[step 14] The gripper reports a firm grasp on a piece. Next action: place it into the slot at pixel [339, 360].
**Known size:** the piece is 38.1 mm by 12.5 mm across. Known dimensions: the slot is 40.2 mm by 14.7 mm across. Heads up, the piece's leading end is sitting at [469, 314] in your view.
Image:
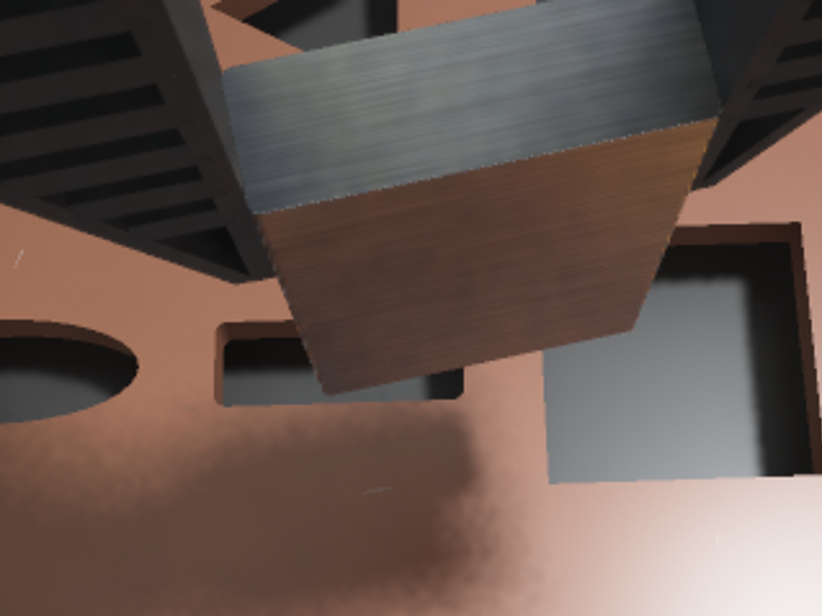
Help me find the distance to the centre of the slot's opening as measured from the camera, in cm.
17.7 cm
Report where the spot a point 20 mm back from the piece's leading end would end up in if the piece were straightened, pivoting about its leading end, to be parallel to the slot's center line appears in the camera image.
[469, 219]
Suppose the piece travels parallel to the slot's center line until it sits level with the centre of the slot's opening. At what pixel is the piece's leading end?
[468, 442]
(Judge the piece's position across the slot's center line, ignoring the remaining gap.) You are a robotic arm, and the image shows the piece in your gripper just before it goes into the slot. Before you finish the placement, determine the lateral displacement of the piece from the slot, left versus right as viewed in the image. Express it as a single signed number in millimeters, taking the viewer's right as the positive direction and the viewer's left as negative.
+19 mm
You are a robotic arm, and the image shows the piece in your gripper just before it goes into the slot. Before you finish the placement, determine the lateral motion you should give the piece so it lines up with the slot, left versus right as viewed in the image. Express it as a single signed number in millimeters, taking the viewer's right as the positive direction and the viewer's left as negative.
-19 mm
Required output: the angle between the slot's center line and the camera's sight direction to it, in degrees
26
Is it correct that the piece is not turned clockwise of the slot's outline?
Yes
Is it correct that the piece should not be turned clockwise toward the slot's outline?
No
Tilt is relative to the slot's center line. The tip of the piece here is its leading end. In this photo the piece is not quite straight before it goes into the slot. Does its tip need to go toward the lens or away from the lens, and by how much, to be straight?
Toward the lens, 4°
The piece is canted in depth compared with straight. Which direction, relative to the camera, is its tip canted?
Away from the camera
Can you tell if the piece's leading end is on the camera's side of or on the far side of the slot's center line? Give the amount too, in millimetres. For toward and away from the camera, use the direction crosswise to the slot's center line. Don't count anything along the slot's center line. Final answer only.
17 mm to the camera's side
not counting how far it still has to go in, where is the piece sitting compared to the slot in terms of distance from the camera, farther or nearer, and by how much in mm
nearer, 17 mm
